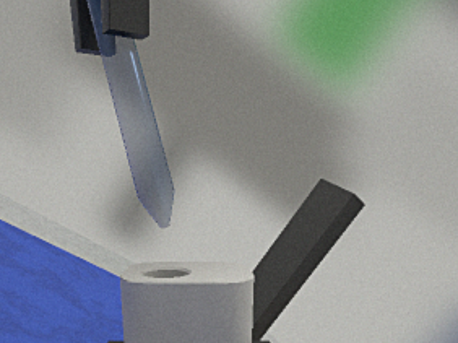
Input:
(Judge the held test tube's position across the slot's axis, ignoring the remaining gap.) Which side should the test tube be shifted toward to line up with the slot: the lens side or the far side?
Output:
the lens side
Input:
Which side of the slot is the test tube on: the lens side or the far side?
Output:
the far side
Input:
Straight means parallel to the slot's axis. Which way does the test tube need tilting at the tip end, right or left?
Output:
Left
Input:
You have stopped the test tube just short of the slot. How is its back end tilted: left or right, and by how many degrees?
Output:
Left, 13°
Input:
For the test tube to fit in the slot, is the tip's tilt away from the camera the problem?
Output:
No
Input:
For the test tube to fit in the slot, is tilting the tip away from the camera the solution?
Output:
Yes
